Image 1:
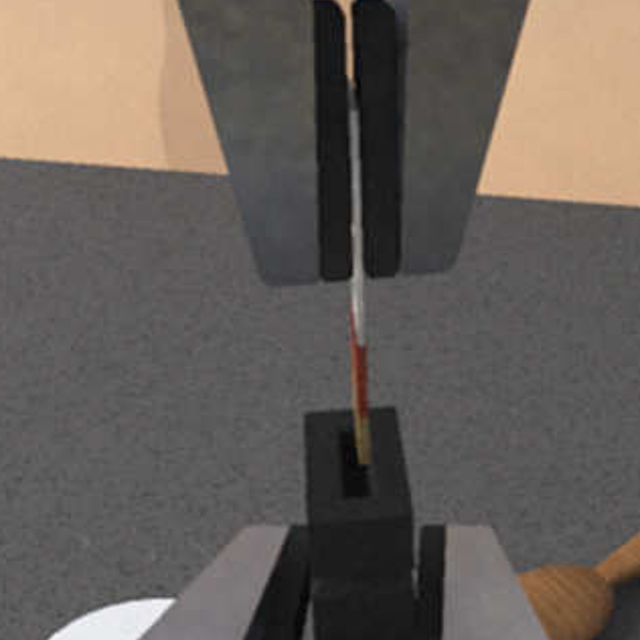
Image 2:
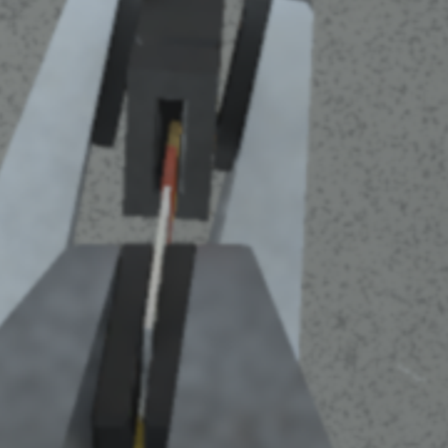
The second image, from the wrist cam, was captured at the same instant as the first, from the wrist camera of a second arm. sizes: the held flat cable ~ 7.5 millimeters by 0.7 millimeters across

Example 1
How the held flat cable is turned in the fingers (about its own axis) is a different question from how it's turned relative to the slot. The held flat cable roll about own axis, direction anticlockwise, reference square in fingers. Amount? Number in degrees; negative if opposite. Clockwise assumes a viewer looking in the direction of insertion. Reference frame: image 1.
-4
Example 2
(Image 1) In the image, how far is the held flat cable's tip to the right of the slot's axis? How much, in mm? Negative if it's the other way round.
1
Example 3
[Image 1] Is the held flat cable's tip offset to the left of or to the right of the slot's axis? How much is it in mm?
Right, 1 mm
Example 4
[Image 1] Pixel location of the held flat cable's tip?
(361,434)
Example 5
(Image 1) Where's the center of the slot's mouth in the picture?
(355,459)
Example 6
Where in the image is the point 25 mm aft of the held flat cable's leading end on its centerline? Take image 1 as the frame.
(351,119)
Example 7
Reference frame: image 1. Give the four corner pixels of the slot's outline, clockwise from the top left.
(338,428), (364,426), (372,494), (344,496)
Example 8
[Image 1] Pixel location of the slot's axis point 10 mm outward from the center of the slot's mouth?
(350,346)
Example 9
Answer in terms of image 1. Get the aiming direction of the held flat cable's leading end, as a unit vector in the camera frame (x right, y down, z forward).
[-0.01, 0.90, 0.43]
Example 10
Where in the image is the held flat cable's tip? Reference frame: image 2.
(173,160)
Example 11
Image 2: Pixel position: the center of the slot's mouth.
(169,146)
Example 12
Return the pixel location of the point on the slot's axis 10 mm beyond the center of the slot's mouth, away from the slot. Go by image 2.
(159,211)
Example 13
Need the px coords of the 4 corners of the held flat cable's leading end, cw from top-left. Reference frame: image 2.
(171,121), (180,121), (176,199), (167,198)
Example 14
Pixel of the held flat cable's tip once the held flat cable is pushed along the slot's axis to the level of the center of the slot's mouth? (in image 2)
(175,147)
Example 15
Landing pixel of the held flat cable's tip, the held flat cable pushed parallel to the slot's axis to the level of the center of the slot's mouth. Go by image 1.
(362,459)
